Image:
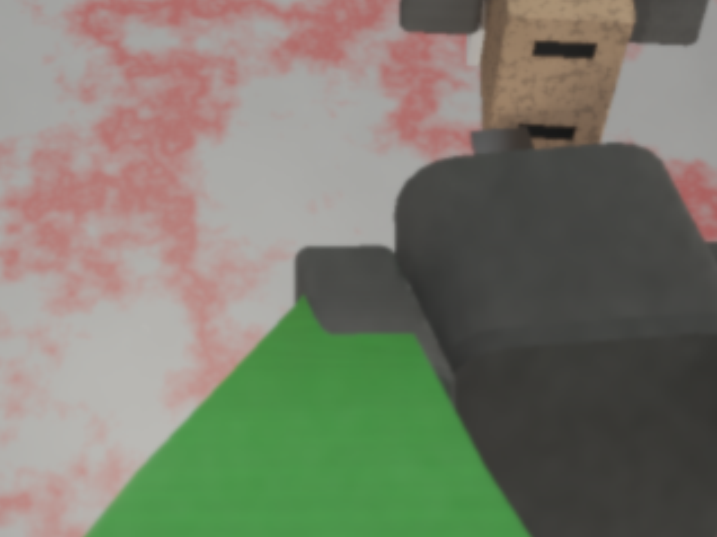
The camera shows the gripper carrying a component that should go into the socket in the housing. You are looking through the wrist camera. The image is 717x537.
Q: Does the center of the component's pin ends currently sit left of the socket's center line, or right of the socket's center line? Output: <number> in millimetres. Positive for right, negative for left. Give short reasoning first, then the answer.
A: Tip at [495, 179], socket at [554, 92]
Gap along the axis ≈ 11.4 mm
Pushed straight in, it lands at [492, 115]
Its miss has a component of 63.4 px left
Scale that way ≈ 8.49 px/mm
Offset = 63.4 / 8.49 = 7.5 mm
=> -7.5
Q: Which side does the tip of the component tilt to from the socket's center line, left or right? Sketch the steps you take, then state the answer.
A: Tip at [495, 179]
30 mm back along its center line: [548, 344]
If it were straight, that would be at [505, 387]
The difference has a component of 46.5 px right
At about 10.34 px/mm, that's 46.5 / 10.34 = 4.5 mm
Its tail end leans asin(4.5 / 30) = 9° that way, so its tip points left
=> Left
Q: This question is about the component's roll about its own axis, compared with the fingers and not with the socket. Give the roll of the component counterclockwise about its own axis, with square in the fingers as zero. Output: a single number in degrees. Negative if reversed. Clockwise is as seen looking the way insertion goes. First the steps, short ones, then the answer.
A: Across its tip, its midline runs from [468, 182] to [522, 177]
Square in the fingers, that would run from [468, 180] to [522, 179]
So it's rolled about 5° counterclockwise
=> +5
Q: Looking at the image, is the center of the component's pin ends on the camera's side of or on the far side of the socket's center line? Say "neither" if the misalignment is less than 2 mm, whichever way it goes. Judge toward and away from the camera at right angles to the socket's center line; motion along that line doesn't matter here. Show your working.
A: Tip at [495, 179], socket at [554, 92]
Gap along the axis ≈ 11.4 mm
Pushed straight in, it lands at [492, 115]
Its miss has a component of 16.6 px away from the camera
Scale that way ≈ 6.3 px/mm
Offset = 16.6 / 6.3 = 2.6 mm
=> Far side
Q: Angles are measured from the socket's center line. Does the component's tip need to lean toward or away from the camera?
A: It needs to lean toward the camera.
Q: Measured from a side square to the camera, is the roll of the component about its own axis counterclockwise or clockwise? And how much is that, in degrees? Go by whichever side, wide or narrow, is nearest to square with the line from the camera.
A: 16 degrees clockwise
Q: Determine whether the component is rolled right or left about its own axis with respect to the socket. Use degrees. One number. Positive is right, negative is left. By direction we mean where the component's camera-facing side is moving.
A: -5
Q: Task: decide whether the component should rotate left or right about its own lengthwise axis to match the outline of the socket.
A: Right
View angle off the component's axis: 34 degrees
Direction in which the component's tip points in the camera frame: [0.00, -0.61, 0.79]
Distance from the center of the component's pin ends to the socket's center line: 7.9 mm
